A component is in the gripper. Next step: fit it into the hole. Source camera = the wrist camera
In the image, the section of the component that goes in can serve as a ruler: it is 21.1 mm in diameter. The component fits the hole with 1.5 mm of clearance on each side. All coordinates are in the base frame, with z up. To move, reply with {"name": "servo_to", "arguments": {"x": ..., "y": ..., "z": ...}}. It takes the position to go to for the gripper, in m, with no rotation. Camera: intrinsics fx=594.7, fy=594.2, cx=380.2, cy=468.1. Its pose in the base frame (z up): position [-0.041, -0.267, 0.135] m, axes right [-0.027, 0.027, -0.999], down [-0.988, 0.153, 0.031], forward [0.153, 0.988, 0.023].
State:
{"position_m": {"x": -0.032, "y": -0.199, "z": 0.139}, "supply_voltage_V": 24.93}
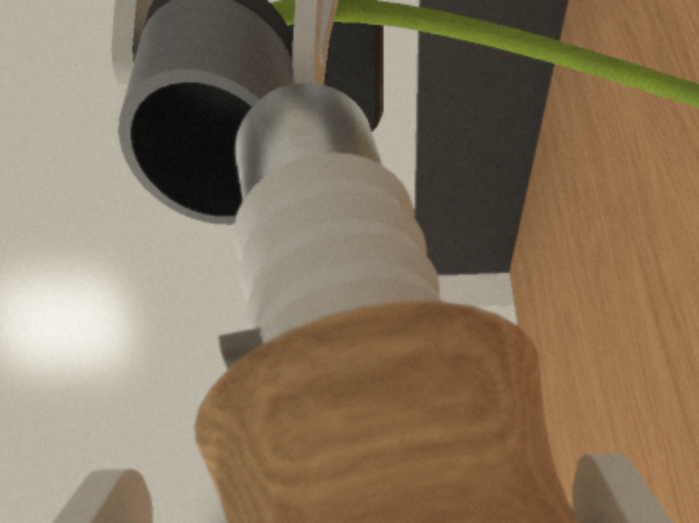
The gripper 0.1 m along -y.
{"name": "servo_to", "arguments": {"x": -0.032, "y": -0.299, "z": 0.139}}
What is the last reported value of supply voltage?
24.93 V
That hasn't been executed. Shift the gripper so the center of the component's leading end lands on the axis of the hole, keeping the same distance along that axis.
{"name": "servo_to", "arguments": {"x": -0.033, "y": -0.195, "z": 0.156}}
